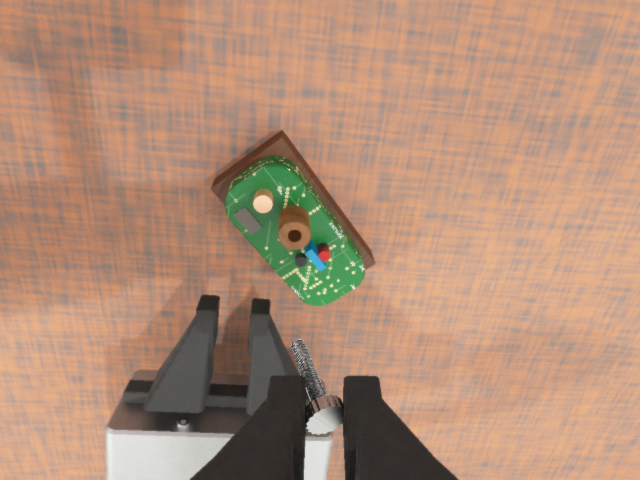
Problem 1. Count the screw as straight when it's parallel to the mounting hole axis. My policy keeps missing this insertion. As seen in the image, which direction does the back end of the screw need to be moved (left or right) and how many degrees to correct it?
Left, 15 degrees
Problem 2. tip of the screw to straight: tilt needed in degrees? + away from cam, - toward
+6°
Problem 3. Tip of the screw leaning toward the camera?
Yes
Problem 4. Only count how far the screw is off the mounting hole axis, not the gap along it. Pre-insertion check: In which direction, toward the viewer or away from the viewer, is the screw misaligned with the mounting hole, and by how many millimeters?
Away from the viewer, 2.8 mm
